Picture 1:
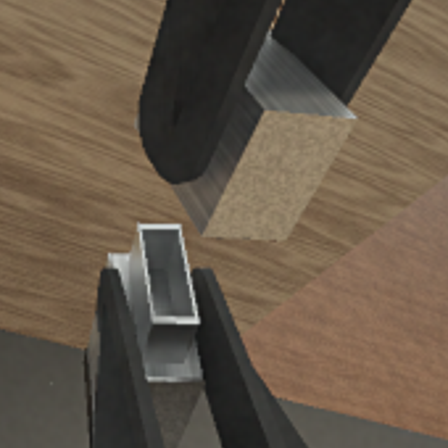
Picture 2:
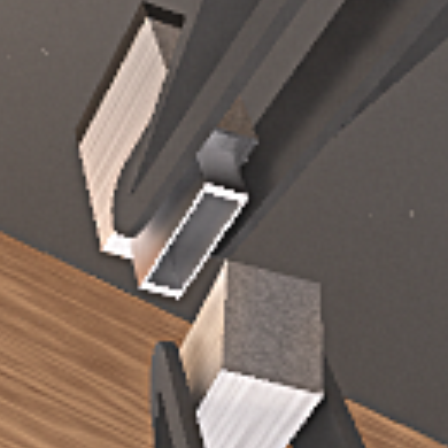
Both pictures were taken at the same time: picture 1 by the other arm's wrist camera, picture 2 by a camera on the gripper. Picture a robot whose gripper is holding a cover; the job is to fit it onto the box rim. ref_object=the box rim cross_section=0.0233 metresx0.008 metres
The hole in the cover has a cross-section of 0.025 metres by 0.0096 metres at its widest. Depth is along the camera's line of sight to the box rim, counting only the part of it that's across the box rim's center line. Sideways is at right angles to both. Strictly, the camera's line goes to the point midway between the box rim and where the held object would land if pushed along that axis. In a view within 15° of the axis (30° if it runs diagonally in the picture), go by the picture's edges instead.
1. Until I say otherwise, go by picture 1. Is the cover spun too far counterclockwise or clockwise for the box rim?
Counterclockwise
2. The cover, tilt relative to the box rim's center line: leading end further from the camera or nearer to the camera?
Nearer
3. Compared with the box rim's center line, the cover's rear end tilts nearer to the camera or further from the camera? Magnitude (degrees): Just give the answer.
Further, 12.9°
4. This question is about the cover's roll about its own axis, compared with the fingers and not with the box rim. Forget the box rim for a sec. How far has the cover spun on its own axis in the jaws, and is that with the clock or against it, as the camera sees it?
10.2 degrees with the clock
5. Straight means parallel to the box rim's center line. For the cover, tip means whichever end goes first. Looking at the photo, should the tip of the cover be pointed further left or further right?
It should be pointed further right.
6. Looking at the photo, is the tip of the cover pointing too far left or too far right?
It's pointing too far left.
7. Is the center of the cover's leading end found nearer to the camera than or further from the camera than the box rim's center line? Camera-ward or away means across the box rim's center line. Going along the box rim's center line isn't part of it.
Nearer
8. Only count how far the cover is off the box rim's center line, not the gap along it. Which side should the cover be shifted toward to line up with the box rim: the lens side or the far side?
the far side
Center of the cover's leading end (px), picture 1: [203, 180]
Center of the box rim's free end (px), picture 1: [166, 271]
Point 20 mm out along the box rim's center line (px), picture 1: [191, 191]
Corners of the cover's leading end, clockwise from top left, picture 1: [132, 126], [205, 132], [284, 242], [200, 238]
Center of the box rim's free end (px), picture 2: [192, 243]
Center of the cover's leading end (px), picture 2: [236, 334]
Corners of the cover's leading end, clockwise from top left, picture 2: [226, 258], [320, 282], [244, 400], [163, 380]
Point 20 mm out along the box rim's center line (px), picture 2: [217, 324]
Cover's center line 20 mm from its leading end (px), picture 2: [231, 440]
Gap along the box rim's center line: 25.7 mm
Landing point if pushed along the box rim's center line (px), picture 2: [201, 229]
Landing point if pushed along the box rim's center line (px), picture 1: [169, 285]
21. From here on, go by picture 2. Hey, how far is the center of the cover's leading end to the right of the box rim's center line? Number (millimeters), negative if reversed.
2.1
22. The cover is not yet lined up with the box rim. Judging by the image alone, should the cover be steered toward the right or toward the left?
Toward the left
